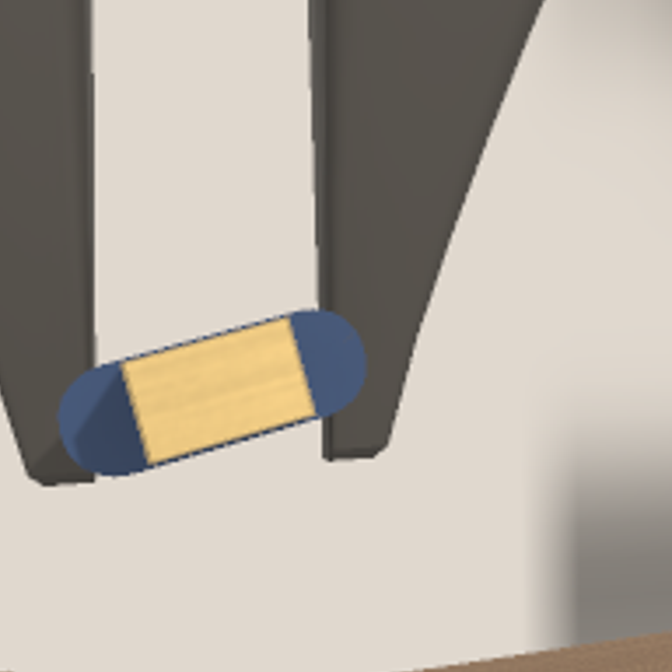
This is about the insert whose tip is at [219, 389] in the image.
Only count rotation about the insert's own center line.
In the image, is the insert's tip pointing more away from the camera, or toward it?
Toward

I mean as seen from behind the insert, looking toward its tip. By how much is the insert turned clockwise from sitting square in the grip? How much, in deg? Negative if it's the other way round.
13

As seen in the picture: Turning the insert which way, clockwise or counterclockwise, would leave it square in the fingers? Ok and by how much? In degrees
Clockwise, 13°

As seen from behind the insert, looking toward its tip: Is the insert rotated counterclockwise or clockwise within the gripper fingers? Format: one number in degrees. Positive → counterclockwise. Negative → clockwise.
-13

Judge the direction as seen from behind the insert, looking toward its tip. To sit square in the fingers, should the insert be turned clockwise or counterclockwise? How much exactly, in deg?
Counterclockwise, 13°
